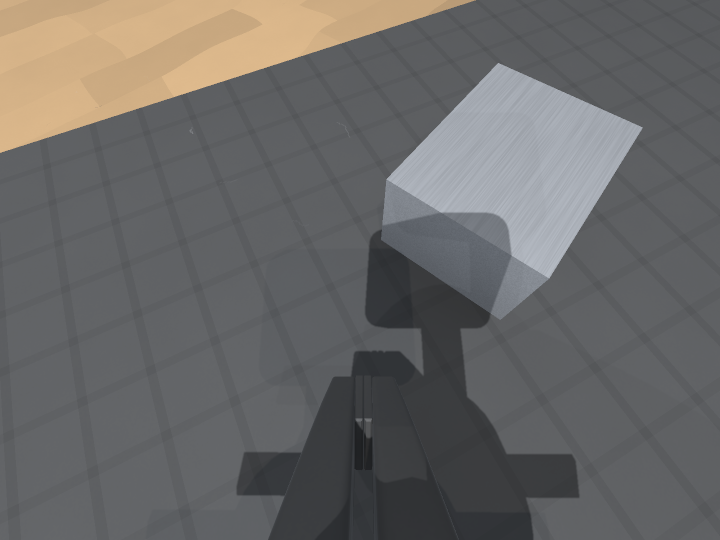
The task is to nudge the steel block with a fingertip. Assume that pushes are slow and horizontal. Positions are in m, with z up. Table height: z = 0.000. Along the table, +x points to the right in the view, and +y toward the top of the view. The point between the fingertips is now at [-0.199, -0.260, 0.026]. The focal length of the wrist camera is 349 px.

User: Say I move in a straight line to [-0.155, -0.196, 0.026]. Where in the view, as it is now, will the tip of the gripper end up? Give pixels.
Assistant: [480, 214]

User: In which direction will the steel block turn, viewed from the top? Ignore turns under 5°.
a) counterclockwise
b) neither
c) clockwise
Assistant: b
